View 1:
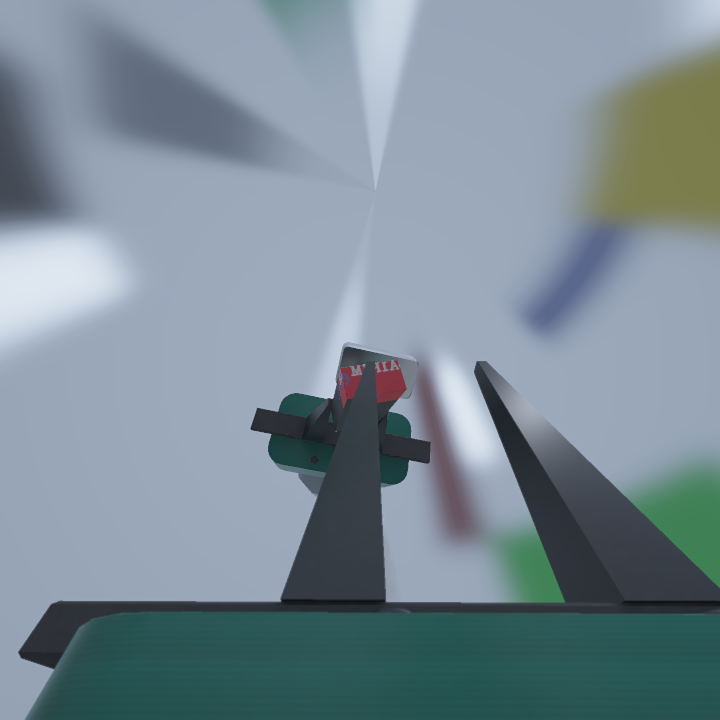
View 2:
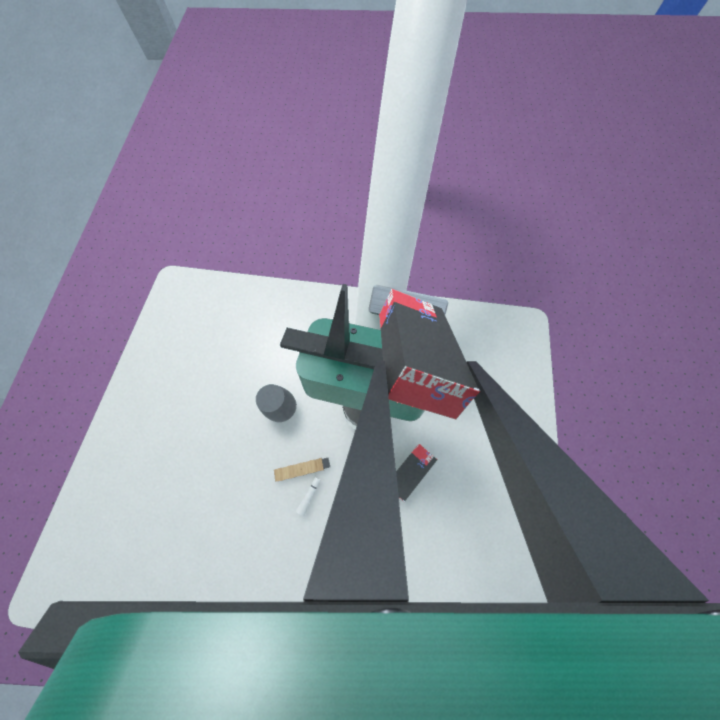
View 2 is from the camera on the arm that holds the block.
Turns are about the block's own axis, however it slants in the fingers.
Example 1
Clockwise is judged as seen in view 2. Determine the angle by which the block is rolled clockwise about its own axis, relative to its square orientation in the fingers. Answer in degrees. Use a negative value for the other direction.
22

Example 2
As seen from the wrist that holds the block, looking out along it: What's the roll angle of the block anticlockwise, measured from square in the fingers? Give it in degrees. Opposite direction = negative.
-22

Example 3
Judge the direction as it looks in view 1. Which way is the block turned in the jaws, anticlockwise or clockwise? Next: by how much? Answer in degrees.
22° anticlockwise
